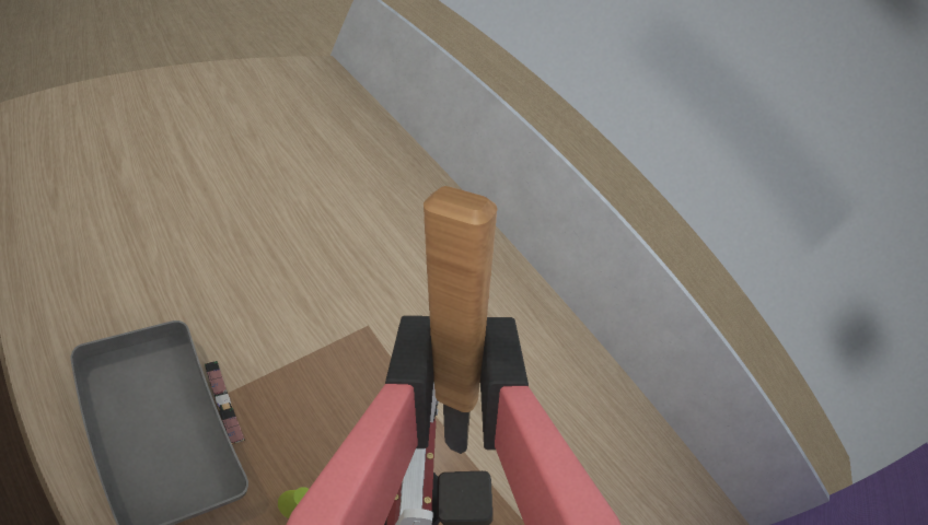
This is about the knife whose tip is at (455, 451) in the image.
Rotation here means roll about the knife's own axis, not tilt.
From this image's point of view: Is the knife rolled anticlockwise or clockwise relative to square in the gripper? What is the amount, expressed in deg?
25° clockwise

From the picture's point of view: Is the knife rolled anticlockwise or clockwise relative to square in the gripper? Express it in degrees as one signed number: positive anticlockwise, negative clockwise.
-25

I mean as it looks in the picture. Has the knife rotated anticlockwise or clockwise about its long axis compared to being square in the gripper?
clockwise
